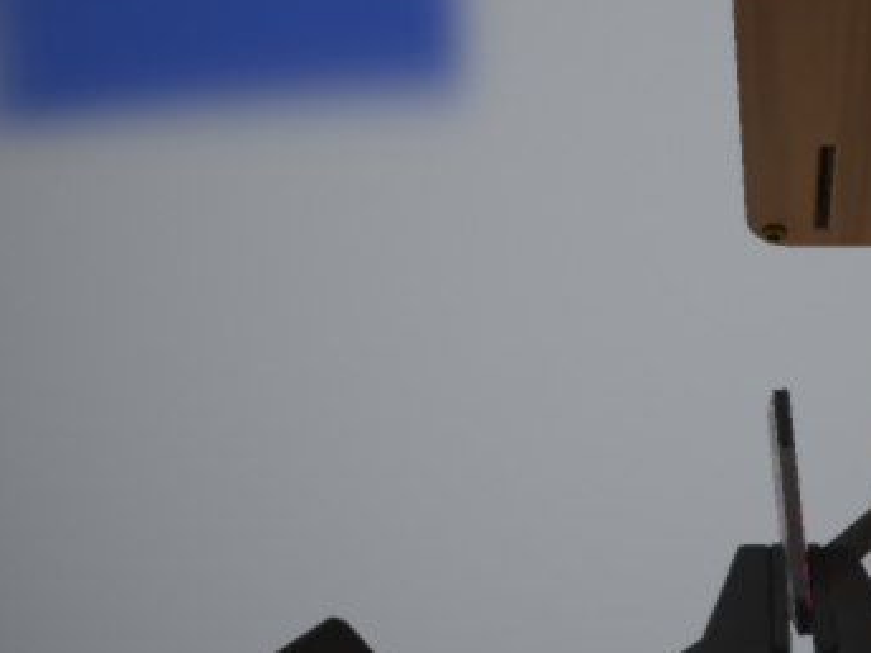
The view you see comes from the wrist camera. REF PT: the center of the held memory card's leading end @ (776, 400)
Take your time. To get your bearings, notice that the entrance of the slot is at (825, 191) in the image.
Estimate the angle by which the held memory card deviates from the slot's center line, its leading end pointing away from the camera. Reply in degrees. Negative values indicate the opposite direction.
-17.1

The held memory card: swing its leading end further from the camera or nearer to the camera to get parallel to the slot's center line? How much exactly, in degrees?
Further, 17.1°

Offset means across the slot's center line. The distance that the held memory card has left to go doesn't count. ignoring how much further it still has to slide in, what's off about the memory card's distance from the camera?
it's too close

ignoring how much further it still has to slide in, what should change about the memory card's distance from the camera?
make it farther

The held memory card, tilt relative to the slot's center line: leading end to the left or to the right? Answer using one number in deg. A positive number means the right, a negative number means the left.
-5.5

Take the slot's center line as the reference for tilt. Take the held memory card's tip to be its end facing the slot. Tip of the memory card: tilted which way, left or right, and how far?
5.5° to the left

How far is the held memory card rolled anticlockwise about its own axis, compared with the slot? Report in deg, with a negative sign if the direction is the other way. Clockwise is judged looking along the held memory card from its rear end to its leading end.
-1.8
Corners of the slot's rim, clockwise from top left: (820, 148), (835, 148), (829, 230), (815, 230)
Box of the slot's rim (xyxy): [815, 148, 835, 230]
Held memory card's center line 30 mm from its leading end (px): (797, 608)
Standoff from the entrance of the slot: 47 mm
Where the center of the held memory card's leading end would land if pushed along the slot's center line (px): (777, 149)
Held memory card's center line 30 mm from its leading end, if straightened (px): (774, 609)
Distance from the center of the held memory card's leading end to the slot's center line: 15 mm
